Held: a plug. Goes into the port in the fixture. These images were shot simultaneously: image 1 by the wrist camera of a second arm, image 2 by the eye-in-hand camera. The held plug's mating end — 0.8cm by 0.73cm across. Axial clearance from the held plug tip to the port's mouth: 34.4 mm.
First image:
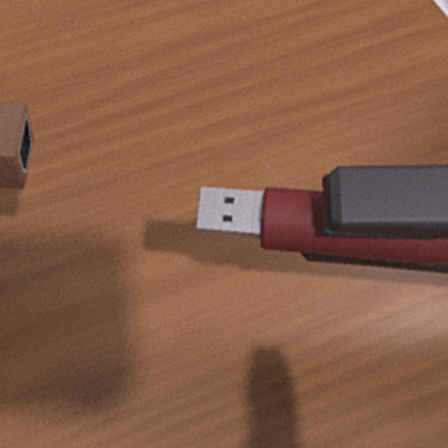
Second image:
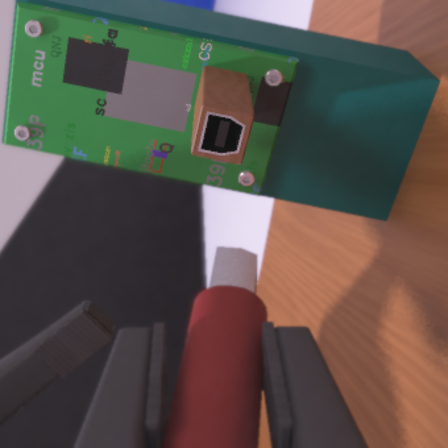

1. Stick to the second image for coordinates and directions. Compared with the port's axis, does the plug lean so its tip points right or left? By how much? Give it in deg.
Right, 7°
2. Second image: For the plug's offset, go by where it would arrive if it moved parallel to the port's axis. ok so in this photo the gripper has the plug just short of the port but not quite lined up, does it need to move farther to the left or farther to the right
farther to the left
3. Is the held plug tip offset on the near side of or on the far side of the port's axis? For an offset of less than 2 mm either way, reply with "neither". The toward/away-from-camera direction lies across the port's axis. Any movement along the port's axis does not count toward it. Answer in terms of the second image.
Far side
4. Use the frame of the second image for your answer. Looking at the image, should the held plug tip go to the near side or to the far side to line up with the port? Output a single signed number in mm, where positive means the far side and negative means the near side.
-11
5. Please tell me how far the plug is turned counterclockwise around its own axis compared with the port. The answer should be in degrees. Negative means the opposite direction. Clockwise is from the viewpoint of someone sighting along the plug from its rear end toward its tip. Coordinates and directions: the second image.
13
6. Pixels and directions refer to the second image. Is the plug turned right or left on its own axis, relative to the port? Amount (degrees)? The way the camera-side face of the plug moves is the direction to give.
Left, 13°
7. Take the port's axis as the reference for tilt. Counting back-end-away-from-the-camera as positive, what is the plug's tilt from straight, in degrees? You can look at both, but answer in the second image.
4 degrees
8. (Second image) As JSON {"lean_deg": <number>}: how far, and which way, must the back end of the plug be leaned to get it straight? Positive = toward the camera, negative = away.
{"lean_deg": 4}
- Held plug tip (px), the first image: (199, 212)
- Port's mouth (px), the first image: (25, 146)
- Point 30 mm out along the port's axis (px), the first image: (179, 153)
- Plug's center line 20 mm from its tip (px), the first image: (306, 221)
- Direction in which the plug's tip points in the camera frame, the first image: [-0.98, -0.07, 0.18]
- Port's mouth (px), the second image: (222, 135)
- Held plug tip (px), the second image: (237, 264)
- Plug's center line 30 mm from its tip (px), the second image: (217, 400)
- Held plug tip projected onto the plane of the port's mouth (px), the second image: (232, 179)
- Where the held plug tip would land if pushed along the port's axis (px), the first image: (20, 203)
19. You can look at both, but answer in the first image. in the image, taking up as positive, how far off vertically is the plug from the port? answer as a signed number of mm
-11 mm
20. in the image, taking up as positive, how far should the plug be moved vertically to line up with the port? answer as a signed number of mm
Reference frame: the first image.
+11 mm
